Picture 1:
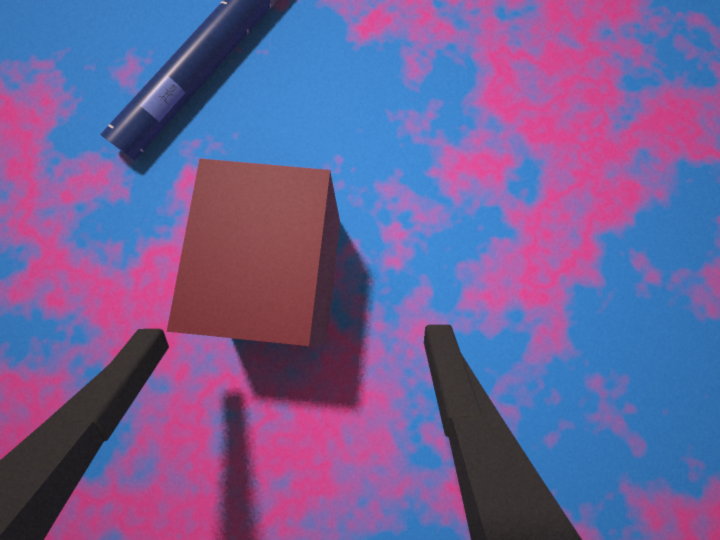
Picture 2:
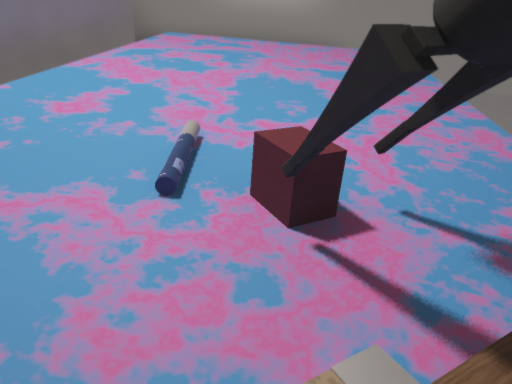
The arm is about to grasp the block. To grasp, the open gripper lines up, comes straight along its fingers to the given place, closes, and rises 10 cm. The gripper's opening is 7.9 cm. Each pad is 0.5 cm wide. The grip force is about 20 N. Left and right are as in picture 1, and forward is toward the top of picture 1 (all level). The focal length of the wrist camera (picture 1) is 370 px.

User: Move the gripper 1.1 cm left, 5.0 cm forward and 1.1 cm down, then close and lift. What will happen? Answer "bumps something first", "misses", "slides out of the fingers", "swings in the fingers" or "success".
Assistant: success

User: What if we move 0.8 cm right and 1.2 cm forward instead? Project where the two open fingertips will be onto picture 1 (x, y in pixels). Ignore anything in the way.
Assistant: (196, 300) and (448, 296)

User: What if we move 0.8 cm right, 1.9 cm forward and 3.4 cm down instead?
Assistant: (235, 291) and (429, 288)

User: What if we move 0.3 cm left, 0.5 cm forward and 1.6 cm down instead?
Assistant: (184, 324) and (408, 321)
